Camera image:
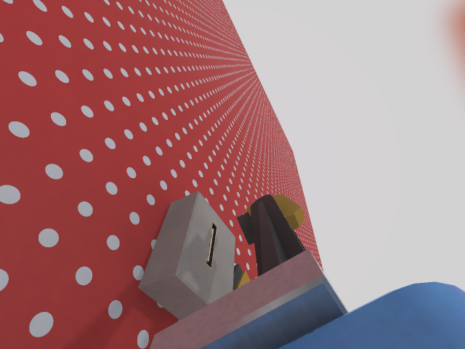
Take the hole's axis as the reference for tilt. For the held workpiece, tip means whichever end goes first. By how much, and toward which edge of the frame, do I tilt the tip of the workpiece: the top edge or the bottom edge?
6° toward the top edge
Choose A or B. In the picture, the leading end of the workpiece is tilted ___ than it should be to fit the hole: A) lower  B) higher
A
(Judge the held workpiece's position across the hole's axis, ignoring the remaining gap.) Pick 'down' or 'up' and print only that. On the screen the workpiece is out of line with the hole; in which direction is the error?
up
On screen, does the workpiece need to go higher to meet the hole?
No
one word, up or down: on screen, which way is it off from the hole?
up
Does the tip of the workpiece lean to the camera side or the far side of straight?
It leans to the camera side, by 20°.
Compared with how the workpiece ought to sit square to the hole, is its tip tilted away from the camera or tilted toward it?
Toward it
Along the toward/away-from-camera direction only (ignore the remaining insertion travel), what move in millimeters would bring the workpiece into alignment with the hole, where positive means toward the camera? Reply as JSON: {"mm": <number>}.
{"mm": -3}
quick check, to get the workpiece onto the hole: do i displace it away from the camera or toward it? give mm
away from the camera, 3 mm
